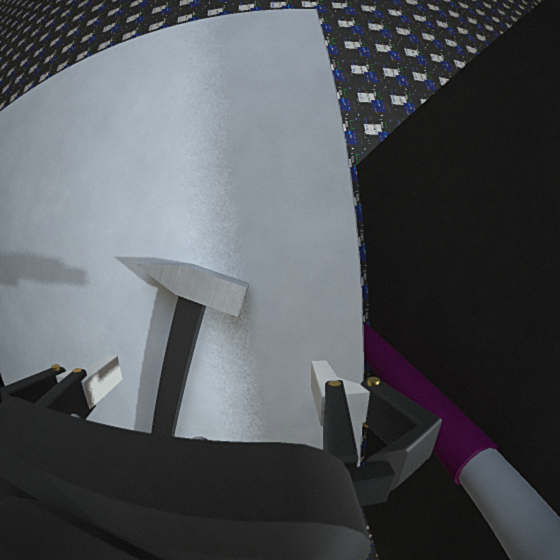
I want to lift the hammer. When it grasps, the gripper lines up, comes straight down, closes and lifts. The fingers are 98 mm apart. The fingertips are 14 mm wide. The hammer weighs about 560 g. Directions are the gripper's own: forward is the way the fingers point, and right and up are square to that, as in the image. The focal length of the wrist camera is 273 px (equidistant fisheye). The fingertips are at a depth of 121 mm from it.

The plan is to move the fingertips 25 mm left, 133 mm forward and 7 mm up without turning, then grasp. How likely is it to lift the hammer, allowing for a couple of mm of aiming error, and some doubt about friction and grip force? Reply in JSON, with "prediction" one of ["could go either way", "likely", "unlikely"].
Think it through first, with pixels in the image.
Open fingertips: (166, 303) and (265, 302)
Their height above the table: 9 mm
Way in: clear.
The fingers overlap it by 18 mm from their tips.
Width at the pads: 66 mm
Once gripped, the pads press on it about 20° from head-on.
Weight: about 560 g
Center of mass: (194, 302), 17 mm horizontally from the middle of where it's gripped
The pads can hold that.
Answer: {"prediction": "likely"}

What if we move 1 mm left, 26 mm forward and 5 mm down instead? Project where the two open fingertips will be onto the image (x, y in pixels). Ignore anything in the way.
(140, 358) and (303, 361)

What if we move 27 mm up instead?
(111, 318) and (312, 320)

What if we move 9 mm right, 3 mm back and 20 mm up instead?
(125, 334) and (333, 335)

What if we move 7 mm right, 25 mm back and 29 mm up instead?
(91, 329) and (340, 332)

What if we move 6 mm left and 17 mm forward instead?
(126, 355) and (295, 360)

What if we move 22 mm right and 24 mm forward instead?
(172, 353) and (344, 352)

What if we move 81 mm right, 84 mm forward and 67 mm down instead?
(276, 400) and (387, 391)

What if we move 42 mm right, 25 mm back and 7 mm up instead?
(174, 387) and (418, 378)
